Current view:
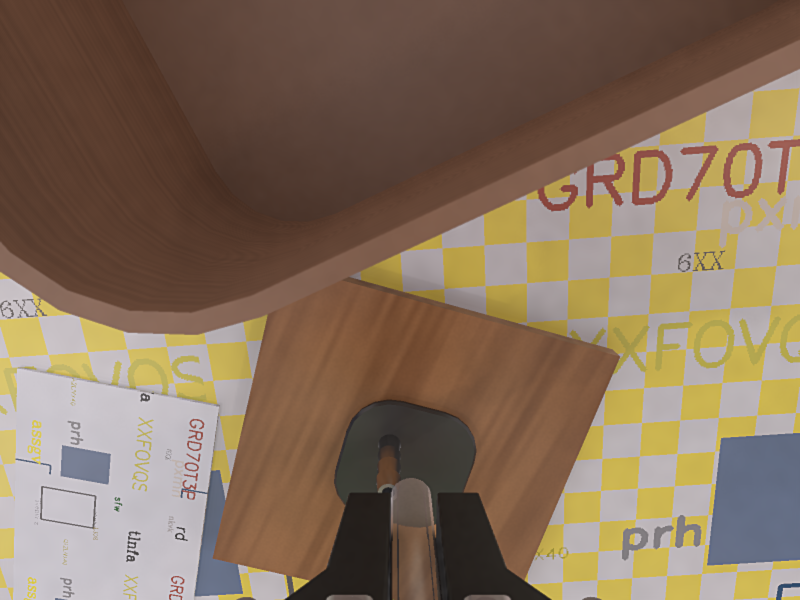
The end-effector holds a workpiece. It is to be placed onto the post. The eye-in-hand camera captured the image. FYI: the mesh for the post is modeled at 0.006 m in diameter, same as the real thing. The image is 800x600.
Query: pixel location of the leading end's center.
[410, 495]
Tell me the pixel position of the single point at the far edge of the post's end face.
[388, 501]
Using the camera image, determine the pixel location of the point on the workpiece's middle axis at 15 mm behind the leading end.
[413, 539]
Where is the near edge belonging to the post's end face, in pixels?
[388, 484]
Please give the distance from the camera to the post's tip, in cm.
12.7 cm
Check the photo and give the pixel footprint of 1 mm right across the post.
4.4
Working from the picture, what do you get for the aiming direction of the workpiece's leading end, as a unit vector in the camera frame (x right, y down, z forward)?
[-0.01, -0.23, 0.97]
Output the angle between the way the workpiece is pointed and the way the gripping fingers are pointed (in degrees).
5 degrees
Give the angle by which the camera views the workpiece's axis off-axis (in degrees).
34 degrees
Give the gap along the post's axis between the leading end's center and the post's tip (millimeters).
1.0 mm
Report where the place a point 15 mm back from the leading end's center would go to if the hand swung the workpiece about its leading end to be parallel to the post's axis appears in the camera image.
[412, 542]
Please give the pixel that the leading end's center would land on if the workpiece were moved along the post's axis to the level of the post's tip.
[410, 492]
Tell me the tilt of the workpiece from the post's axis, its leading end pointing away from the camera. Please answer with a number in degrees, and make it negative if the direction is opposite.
+3
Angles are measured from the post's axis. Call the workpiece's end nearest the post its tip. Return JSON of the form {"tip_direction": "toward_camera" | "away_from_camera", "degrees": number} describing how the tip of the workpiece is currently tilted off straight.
{"tip_direction": "away_from_camera", "degrees": 3}
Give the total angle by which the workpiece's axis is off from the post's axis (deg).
3 degrees
